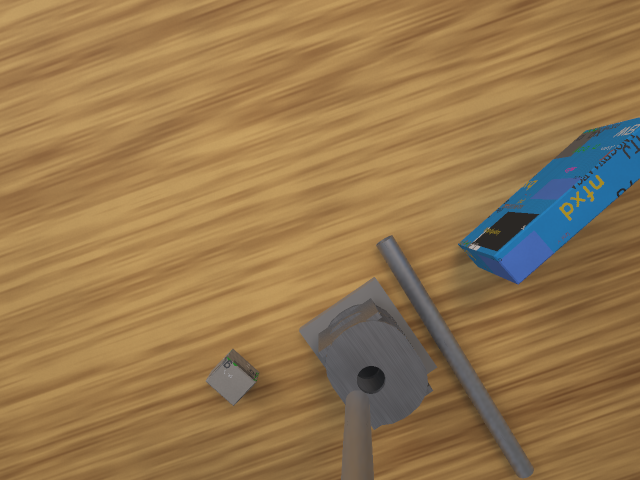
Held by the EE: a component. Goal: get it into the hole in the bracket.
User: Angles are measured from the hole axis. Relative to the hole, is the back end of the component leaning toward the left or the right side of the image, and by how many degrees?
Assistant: Toward the left side, 5 degrees

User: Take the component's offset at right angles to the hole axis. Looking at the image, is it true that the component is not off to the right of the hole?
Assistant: Yes

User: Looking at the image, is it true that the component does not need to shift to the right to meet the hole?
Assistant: No

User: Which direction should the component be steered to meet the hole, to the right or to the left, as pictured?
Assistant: It should be steered to the right.
